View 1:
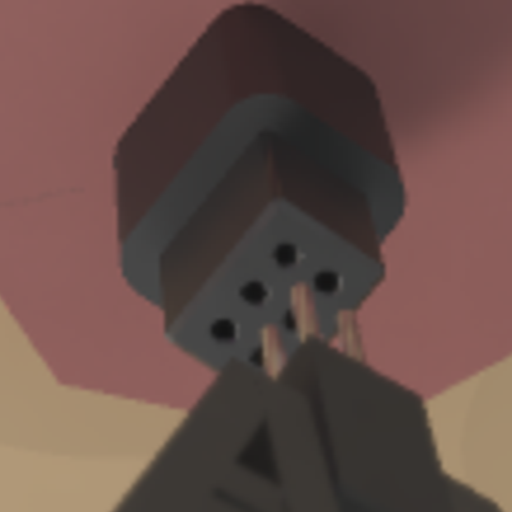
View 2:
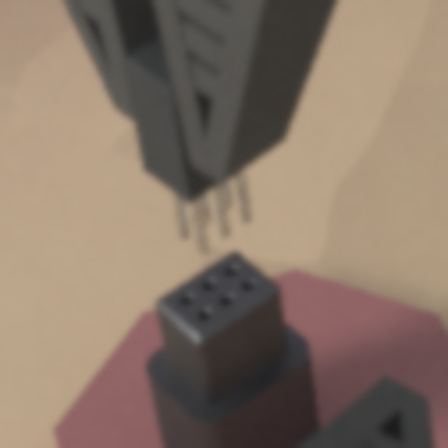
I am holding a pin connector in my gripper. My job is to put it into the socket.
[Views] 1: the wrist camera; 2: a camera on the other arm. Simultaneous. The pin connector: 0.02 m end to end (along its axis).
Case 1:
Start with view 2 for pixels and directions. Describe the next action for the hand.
Turn the pin connector 4° clockwise, as seen from its tail end. Move the pin connector 0.8 mm to the left and 1.2 mm toward the viewer. Then push it straight in.
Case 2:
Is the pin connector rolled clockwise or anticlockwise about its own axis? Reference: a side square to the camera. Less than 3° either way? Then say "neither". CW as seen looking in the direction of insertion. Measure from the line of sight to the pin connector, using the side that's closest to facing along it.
anticlockwise
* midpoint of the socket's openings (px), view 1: (275, 307)
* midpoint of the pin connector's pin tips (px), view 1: (293, 347)
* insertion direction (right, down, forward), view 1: [0.02, -0.30, 0.95]
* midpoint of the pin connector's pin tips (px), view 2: (215, 227)
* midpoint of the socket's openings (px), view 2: (217, 292)
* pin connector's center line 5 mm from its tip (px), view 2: (209, 186)
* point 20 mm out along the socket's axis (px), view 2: (188, 121)
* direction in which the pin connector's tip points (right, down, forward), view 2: [0.05, 0.73, 0.68]
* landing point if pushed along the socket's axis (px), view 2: (224, 281)
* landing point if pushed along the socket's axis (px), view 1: (282, 282)
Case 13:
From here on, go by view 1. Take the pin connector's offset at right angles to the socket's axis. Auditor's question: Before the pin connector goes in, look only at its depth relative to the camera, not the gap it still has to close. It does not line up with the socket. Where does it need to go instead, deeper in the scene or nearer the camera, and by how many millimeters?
Deeper in the scene, 1.3 mm
